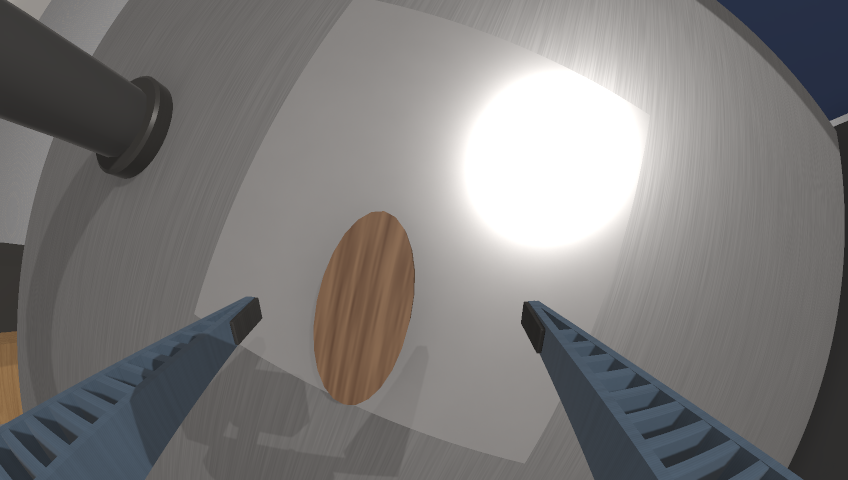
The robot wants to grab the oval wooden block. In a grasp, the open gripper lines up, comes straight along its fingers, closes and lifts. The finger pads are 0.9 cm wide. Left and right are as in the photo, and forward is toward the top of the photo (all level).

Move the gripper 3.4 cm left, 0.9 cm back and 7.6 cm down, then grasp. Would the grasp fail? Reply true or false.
false

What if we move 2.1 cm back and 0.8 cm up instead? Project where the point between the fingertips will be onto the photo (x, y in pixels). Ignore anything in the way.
[385, 381]

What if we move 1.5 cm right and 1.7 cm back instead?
[430, 362]

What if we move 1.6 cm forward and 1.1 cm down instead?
[389, 266]

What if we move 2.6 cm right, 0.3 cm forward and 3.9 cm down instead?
[452, 295]
